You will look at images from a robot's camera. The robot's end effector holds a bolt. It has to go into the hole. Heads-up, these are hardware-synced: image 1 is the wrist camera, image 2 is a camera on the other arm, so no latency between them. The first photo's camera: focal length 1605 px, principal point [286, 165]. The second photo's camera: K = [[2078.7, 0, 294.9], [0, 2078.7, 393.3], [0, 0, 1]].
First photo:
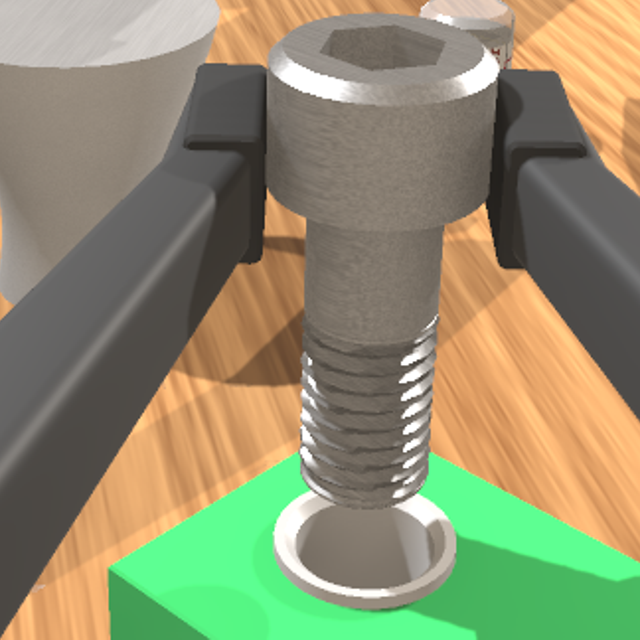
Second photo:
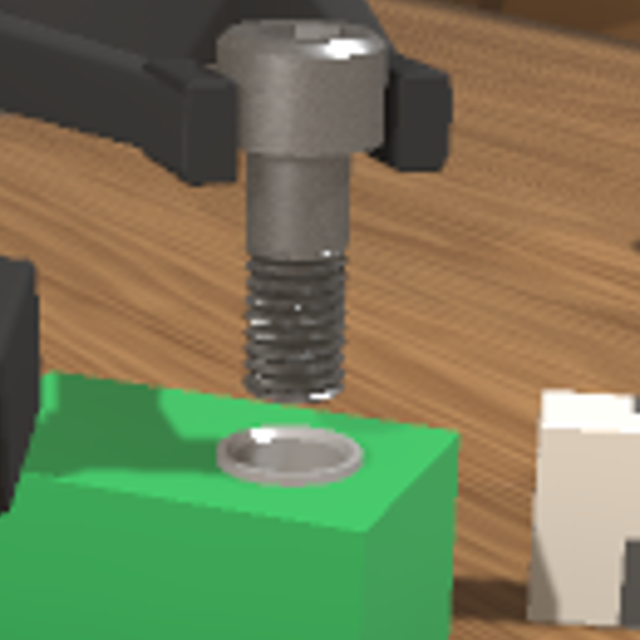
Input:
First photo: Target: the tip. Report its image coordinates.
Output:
[363, 472]
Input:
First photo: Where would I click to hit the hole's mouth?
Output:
[365, 536]
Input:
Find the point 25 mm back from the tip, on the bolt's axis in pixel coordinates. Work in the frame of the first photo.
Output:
[371, 292]
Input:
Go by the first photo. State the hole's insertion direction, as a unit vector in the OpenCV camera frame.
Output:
[-0.01, 0.90, 0.43]
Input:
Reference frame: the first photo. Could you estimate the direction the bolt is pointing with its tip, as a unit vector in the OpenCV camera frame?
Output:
[-0.02, 0.91, 0.42]
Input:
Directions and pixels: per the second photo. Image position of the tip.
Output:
[293, 389]
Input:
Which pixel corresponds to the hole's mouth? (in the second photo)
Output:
[289, 449]
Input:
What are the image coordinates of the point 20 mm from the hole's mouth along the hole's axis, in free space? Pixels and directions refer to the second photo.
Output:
[292, 326]
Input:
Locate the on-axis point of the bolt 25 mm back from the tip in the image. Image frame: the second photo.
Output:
[297, 231]
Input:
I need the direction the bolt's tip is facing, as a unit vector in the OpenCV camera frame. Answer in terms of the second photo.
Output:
[-0.02, 0.95, 0.32]
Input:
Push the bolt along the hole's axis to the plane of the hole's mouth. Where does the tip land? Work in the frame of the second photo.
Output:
[292, 448]
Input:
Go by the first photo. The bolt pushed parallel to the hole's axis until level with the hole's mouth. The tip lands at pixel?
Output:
[360, 537]
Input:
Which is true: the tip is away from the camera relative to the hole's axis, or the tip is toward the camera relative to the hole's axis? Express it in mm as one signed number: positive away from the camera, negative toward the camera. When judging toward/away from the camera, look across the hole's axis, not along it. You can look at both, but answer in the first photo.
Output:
-0.3
